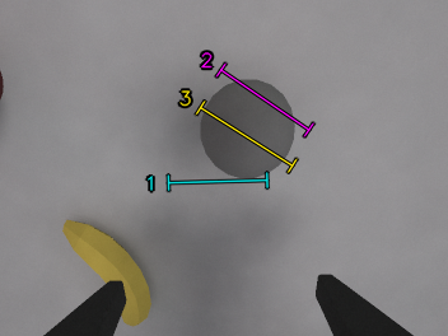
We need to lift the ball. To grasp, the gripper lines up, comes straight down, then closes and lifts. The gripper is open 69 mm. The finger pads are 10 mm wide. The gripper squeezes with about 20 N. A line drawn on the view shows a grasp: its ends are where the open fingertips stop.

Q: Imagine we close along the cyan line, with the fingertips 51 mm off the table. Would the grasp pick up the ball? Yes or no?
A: No
